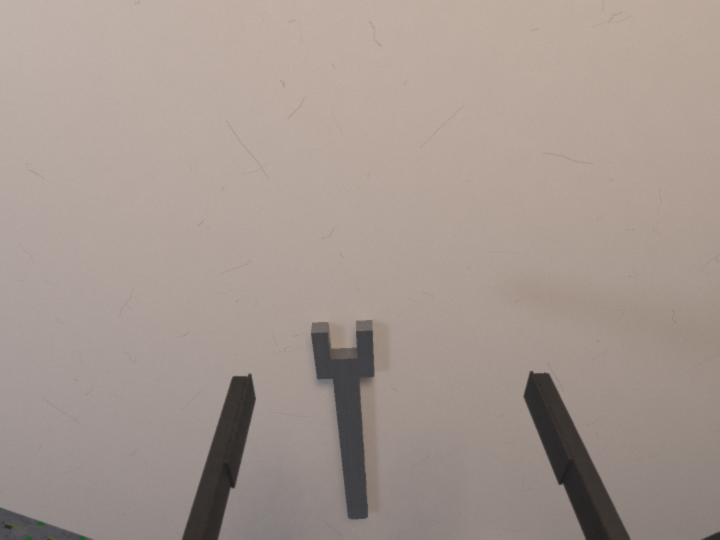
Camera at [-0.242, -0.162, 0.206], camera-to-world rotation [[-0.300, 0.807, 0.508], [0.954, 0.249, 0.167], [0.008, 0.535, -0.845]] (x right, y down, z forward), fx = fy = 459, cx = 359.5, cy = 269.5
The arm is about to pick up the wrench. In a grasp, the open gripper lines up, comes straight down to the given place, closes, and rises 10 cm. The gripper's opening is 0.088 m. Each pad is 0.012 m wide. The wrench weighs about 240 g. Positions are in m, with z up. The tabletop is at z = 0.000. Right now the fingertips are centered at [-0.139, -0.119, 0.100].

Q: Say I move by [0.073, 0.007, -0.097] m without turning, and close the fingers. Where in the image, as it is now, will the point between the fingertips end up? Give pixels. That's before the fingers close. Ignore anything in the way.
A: [348, 348]

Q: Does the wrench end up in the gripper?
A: Yes.

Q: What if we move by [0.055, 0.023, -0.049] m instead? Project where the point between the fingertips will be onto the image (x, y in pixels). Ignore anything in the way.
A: [389, 395]

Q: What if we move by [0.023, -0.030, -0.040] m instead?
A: [296, 334]

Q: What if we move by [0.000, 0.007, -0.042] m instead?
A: [400, 310]

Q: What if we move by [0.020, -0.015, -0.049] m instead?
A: [333, 324]

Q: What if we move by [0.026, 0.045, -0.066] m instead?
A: [450, 338]

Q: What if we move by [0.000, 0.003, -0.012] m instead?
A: [395, 359]
